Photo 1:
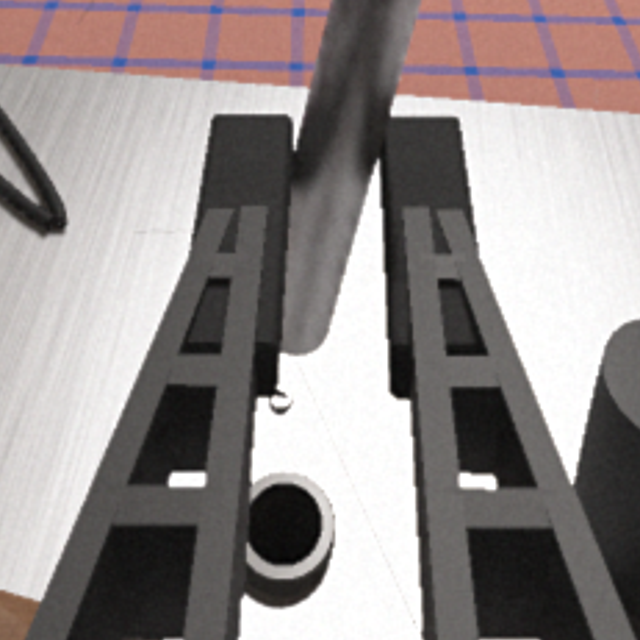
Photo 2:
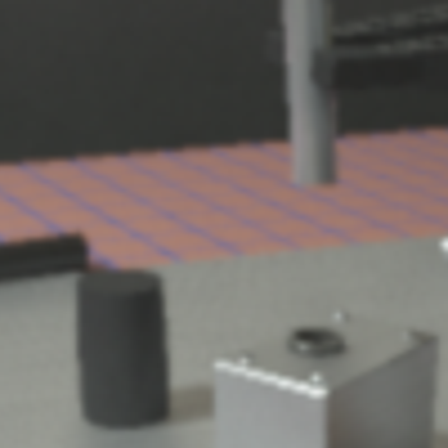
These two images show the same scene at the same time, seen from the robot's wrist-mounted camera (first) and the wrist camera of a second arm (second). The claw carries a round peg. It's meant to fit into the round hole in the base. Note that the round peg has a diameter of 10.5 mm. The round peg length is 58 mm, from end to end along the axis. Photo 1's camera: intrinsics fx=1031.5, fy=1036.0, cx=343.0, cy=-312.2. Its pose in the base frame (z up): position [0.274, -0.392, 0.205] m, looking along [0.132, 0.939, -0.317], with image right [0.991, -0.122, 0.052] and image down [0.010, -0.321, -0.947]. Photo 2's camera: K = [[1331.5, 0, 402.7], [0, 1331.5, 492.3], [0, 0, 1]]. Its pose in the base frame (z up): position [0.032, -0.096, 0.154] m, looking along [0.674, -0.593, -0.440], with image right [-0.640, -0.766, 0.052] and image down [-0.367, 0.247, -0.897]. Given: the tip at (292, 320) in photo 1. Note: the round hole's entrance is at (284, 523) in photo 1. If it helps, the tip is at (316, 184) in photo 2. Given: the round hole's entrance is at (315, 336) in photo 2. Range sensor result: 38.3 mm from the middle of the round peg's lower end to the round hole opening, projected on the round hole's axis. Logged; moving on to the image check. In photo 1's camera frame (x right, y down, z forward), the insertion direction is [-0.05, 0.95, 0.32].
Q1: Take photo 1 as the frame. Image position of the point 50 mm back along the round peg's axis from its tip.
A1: (372, 13)

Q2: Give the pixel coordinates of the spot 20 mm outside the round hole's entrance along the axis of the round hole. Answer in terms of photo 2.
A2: (317, 258)

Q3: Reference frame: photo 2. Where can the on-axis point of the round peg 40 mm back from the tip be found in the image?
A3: (307, 6)

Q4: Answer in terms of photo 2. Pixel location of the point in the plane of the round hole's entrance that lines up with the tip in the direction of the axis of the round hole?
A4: (313, 336)

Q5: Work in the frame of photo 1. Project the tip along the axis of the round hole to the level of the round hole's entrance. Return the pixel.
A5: (283, 516)

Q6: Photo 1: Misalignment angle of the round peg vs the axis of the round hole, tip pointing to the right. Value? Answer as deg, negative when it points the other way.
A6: -9

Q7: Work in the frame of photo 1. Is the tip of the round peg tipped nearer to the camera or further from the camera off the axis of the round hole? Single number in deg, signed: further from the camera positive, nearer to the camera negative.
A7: 0
